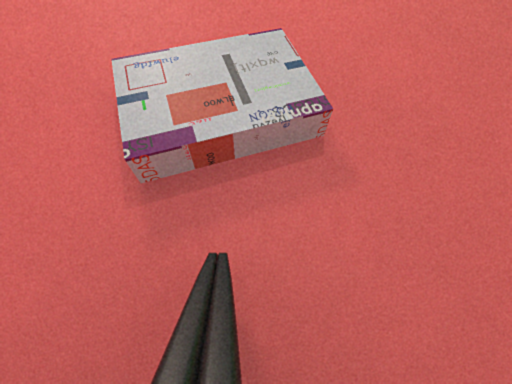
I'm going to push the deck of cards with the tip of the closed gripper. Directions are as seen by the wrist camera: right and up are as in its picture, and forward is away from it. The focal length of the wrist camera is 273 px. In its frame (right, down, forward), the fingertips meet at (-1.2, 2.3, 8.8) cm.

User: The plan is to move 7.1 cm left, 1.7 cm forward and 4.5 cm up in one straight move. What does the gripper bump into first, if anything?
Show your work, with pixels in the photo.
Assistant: Path of the gripper's tip: (219, 264) to (40, 136)
Height above the table: 1.0 cm to 1.6 cm
Nothing is in the way.
Answer: Nothing
